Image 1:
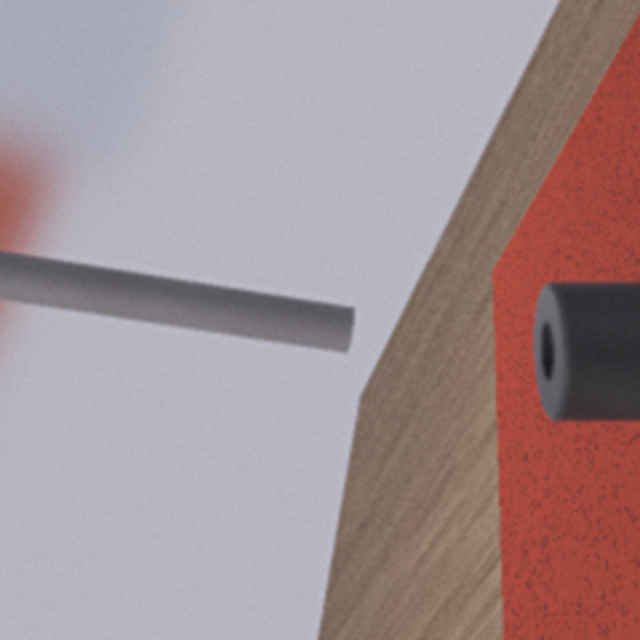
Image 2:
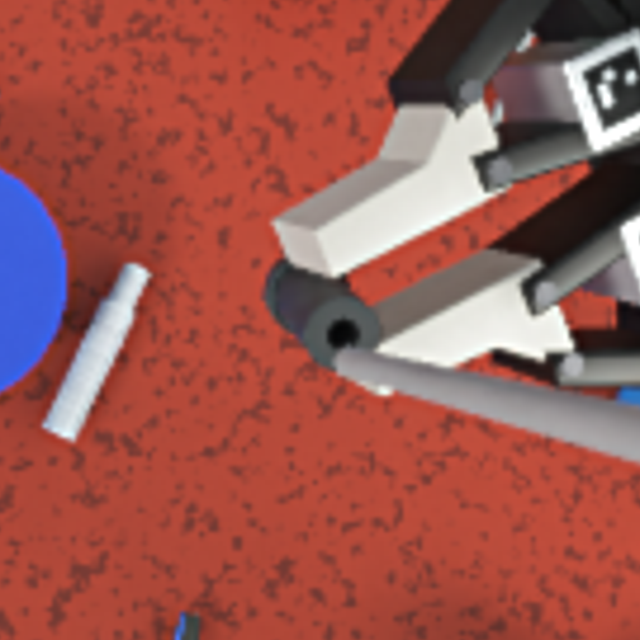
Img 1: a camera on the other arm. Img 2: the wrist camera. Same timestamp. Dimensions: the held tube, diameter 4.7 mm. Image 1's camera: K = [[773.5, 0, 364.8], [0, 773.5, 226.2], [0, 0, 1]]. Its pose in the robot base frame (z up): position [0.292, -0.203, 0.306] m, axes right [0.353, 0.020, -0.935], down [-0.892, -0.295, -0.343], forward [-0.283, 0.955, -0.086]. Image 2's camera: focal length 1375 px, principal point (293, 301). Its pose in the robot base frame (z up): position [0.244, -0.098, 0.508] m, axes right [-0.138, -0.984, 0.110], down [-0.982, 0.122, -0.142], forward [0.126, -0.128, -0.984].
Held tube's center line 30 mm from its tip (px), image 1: (45, 282)
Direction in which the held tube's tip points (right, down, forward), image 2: [-0.20, -0.02, 0.98]
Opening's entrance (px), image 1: (547, 350)
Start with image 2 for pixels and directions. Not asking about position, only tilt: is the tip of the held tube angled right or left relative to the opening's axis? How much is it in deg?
Left, 2°
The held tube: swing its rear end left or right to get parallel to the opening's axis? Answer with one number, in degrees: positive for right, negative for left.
-2
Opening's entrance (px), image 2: (343, 335)
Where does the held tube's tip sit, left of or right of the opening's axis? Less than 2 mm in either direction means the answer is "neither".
Left
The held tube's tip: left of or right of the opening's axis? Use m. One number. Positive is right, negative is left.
-0.0030
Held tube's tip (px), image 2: (349, 361)
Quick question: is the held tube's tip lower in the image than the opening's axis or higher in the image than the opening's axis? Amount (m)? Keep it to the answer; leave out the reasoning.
Higher, 0.0005 m
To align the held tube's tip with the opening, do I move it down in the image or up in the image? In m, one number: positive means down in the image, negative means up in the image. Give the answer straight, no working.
0.0005
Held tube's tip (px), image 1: (350, 330)
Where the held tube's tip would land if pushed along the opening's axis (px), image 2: (325, 332)
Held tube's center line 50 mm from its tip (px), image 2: (447, 386)
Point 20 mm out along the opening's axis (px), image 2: (369, 365)
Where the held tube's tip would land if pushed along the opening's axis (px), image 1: (541, 330)
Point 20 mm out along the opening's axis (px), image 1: (341, 350)
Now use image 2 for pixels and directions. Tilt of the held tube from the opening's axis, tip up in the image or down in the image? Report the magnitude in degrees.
Down, 11°
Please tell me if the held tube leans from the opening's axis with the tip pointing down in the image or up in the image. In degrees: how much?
Down, 11°
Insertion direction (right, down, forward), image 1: [1.00, 0.00, 0.00]
